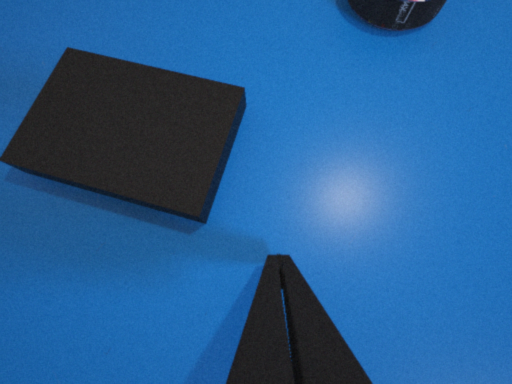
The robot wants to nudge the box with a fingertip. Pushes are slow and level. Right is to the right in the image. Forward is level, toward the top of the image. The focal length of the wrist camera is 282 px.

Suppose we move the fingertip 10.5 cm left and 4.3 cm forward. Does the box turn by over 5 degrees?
No.

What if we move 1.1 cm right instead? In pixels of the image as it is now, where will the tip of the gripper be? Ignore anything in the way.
(296, 263)
